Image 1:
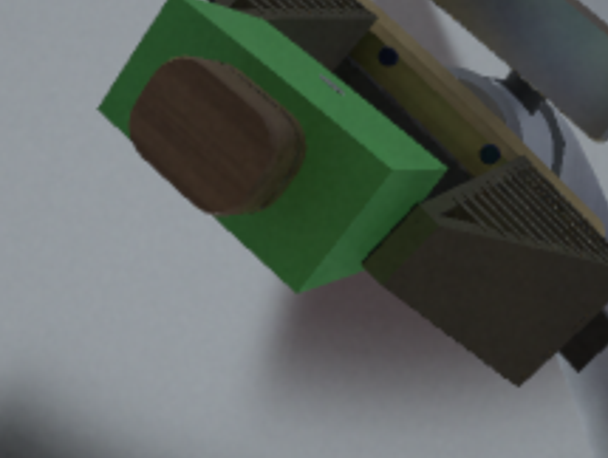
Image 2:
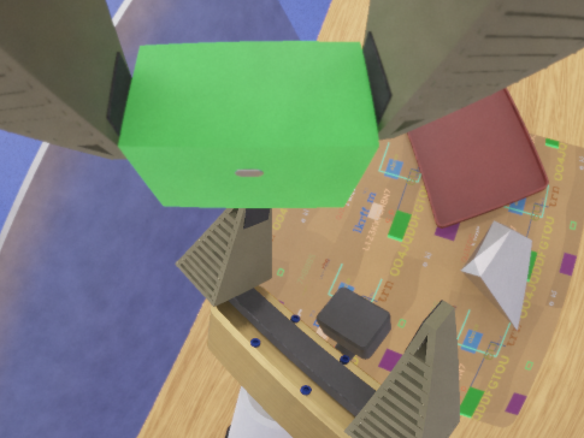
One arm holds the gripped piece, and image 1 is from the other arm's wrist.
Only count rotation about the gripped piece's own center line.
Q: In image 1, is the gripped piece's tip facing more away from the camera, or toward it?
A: Toward

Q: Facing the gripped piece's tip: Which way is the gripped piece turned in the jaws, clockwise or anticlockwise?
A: Anticlockwise

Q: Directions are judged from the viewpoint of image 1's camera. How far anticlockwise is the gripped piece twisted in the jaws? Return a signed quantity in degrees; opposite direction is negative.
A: 4.7

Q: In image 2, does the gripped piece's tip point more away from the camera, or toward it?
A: Away
